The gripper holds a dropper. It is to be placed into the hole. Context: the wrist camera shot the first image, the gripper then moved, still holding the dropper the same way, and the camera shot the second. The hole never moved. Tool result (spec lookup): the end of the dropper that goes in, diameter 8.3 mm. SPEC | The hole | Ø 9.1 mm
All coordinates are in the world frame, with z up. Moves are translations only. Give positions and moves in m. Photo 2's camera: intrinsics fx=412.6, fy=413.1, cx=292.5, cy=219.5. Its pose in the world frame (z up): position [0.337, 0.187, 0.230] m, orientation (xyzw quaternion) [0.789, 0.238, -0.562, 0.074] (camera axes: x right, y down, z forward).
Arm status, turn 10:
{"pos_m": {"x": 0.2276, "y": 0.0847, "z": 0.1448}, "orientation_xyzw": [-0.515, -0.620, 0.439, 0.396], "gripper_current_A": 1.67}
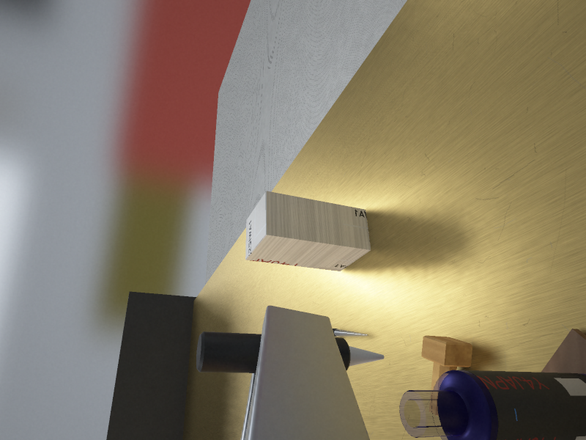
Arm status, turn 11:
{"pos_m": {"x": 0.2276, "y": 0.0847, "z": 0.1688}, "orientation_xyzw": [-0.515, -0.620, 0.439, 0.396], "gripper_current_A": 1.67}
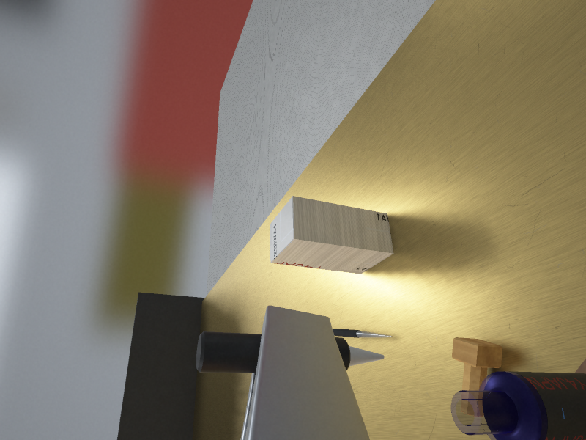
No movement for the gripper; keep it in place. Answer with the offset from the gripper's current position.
{"x": 0.0000, "y": 0.0000, "z": 0.0000}
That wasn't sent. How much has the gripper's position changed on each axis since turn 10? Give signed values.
{"x": 0.0000, "y": 0.0000, "z": 0.0240}
